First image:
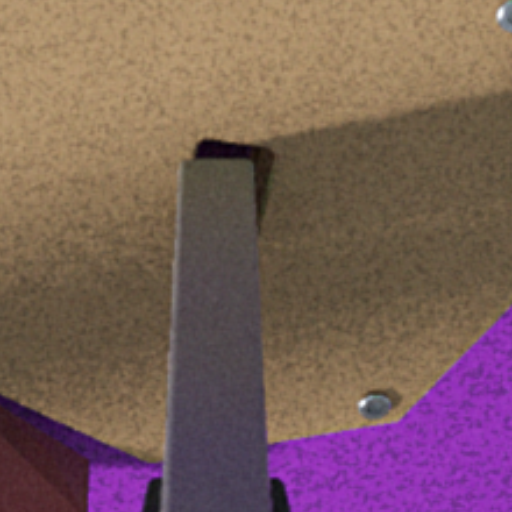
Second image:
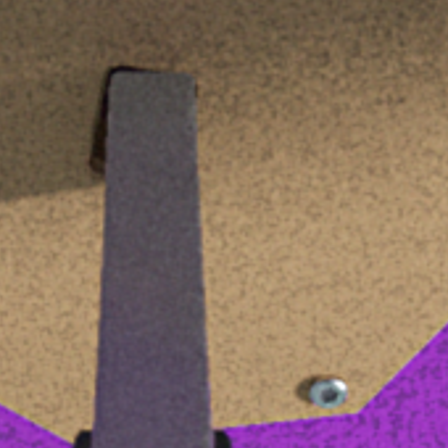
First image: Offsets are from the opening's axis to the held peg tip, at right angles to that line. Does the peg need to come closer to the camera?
Yes.
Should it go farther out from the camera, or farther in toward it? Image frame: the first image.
Farther in toward the camera, 2 mm.
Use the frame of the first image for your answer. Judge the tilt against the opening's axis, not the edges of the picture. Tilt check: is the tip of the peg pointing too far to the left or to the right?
right
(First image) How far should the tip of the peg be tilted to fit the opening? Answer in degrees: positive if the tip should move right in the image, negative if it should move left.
-2°
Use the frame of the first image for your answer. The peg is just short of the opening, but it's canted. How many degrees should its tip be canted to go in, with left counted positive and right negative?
+2°
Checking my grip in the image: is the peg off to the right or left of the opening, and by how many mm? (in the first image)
Left, 2 mm
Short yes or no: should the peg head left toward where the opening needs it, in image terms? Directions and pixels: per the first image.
No
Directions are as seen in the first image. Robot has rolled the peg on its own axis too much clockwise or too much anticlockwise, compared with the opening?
anticlockwise
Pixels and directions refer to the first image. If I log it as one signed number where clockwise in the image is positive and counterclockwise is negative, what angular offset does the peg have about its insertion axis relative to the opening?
-12°
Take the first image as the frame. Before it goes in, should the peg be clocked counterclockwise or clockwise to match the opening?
clockwise
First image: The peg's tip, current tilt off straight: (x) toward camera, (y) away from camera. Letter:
y
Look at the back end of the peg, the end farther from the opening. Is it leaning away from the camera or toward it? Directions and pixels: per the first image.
Toward it
